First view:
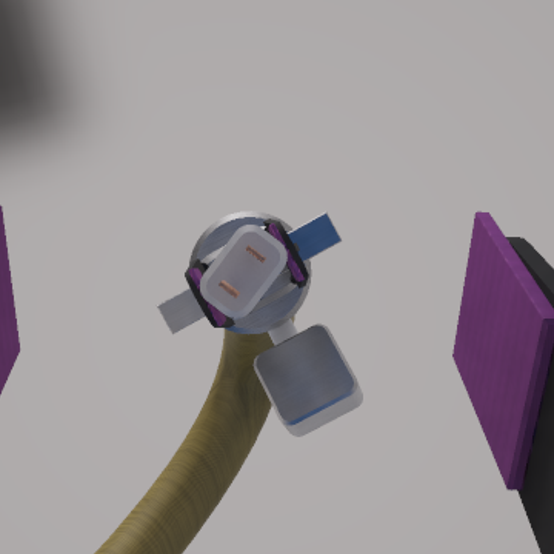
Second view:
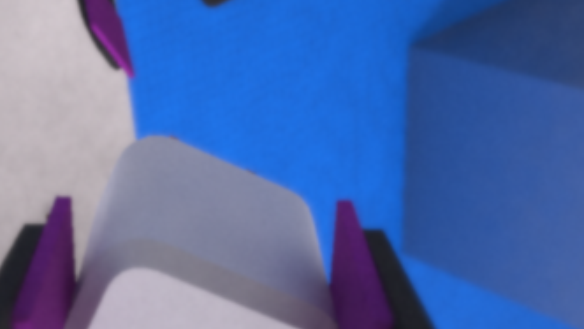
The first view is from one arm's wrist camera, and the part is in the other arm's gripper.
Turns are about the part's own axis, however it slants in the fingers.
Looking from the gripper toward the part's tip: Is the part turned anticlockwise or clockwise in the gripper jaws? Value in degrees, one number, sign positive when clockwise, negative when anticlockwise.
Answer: 24
